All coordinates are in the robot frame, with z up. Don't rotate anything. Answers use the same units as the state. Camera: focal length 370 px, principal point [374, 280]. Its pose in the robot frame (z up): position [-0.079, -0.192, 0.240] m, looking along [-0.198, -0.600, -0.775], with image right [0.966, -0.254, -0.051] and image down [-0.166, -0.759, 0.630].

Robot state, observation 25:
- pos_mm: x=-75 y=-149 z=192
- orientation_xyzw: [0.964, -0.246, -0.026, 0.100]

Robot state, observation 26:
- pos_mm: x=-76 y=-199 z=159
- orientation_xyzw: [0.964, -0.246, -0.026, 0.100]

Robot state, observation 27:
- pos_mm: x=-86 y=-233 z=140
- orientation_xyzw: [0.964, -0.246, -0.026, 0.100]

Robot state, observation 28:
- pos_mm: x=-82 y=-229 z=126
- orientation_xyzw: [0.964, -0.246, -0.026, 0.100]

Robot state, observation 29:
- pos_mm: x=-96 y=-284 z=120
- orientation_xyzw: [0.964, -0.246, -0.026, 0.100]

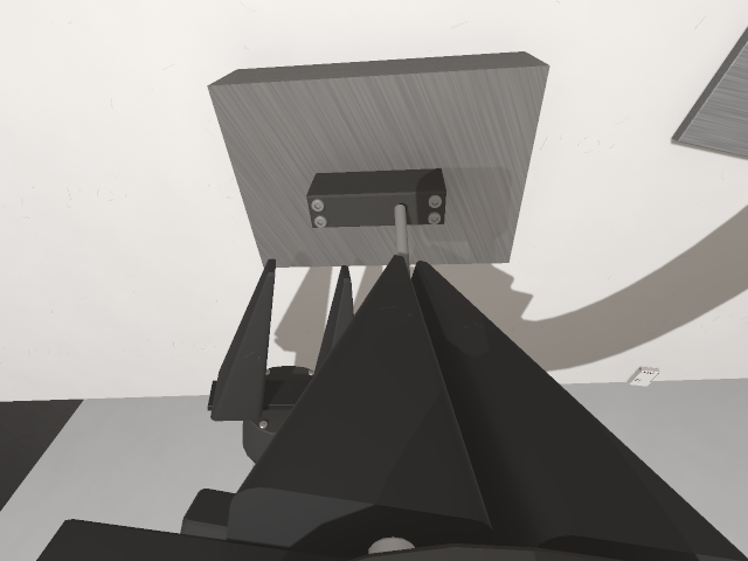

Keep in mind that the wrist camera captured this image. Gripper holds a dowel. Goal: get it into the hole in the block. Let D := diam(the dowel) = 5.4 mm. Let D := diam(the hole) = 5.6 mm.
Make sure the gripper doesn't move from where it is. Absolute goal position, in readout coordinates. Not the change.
x=-96 y=-284 z=120
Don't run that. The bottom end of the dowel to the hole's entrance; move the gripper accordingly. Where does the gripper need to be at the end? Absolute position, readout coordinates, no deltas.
x=-96 y=-287 z=114
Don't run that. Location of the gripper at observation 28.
x=-82 y=-229 z=126
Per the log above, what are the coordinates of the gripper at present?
x=-96 y=-284 z=120
